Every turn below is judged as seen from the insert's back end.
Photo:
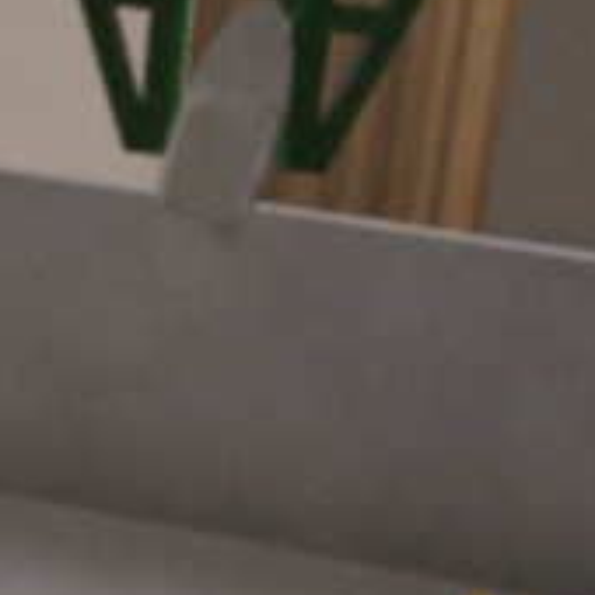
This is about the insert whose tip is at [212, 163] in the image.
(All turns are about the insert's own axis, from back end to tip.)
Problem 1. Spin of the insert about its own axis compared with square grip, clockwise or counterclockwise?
Counterclockwise

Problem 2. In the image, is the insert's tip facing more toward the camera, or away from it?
Toward

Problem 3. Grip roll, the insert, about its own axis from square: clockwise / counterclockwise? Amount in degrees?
Counterclockwise, 12°
